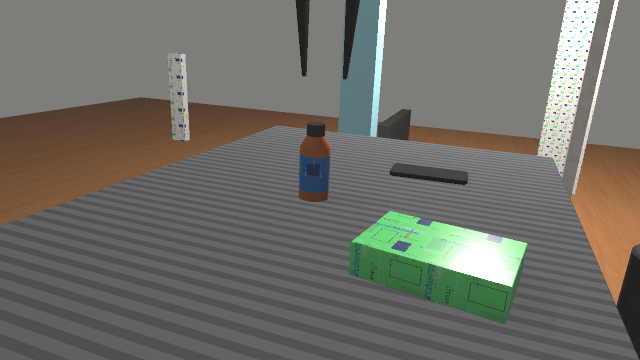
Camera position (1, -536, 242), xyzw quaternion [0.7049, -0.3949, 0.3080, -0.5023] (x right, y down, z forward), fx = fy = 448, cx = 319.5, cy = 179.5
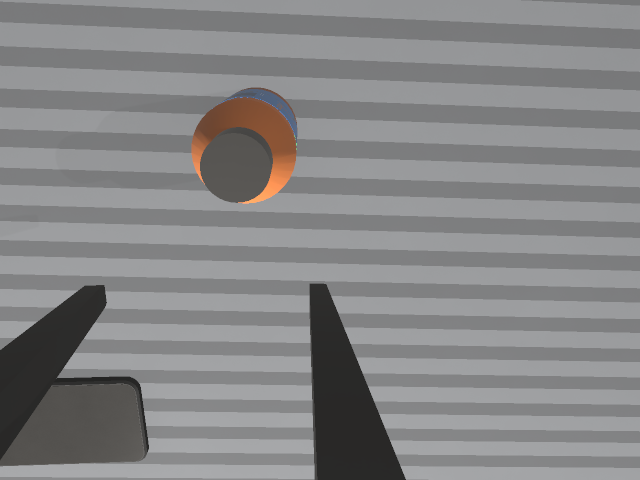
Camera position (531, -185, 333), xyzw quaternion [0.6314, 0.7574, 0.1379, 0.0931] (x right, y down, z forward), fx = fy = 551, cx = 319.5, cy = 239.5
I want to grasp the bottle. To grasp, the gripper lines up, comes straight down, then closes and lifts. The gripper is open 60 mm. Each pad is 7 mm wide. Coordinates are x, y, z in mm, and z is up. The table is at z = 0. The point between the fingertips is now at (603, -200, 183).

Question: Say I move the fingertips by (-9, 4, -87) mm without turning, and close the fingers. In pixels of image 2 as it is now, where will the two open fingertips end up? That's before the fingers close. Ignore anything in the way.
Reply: (181, 194) and (318, 193)

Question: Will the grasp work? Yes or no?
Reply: No

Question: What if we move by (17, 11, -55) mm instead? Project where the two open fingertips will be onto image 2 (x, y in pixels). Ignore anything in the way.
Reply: (178, 277) and (327, 276)

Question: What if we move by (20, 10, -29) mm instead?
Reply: (156, 313) and (324, 311)

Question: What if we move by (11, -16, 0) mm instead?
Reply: (50, 318) and (252, 316)

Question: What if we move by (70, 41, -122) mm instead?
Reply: (246, 327) and (355, 326)

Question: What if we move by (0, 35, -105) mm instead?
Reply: (252, 213) and (377, 213)

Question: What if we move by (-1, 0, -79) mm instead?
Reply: (167, 215) and (306, 214)

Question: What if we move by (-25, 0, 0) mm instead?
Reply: (111, 212) and (325, 211)

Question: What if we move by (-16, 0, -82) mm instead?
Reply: (172, 178) and (313, 178)
